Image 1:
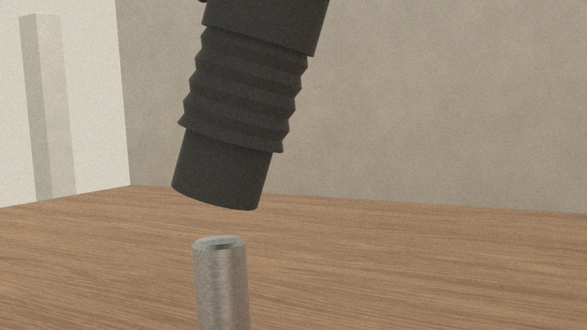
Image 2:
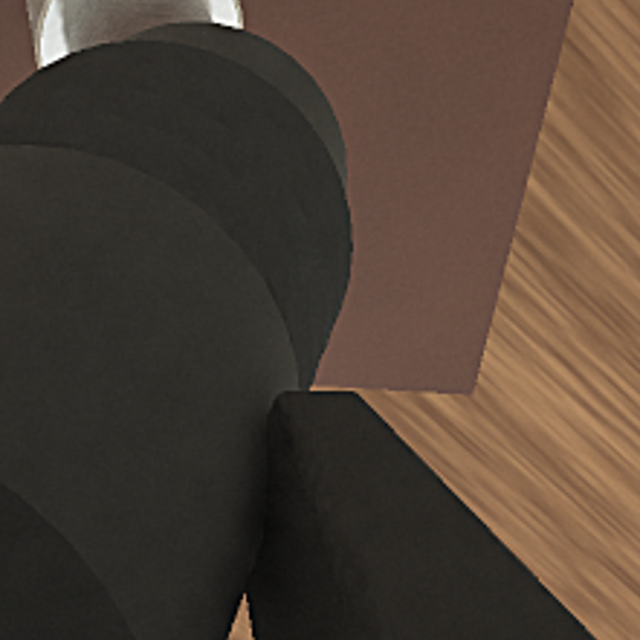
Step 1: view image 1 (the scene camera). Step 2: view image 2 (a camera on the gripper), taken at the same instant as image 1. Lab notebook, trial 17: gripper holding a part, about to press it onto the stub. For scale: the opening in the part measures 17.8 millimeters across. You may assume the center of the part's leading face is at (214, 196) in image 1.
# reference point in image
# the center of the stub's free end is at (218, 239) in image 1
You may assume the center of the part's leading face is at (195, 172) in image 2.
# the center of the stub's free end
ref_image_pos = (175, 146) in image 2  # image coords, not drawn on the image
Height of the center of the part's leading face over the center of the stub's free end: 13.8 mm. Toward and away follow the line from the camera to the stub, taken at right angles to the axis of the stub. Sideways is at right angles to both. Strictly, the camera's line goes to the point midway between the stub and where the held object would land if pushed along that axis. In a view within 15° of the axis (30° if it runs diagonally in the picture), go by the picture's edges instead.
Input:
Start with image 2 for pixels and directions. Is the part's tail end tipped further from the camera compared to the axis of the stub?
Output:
No

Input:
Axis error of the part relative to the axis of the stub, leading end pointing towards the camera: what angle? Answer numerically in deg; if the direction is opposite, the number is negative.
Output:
-9

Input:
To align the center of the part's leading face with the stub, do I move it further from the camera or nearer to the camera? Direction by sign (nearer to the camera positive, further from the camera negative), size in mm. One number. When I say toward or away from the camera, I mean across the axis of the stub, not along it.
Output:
-2.2

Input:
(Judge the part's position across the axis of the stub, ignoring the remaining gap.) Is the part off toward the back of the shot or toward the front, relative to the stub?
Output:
Toward the front
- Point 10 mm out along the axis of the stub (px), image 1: (215, 207)
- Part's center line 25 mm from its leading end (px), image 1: (236, 116)
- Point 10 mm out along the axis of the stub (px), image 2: (188, 183)
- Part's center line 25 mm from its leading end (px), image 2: (127, 272)
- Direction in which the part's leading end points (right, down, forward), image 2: [0.33, -0.49, 0.81]
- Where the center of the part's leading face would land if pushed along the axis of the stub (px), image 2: (177, 122)
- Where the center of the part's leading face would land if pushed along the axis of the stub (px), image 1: (217, 241)
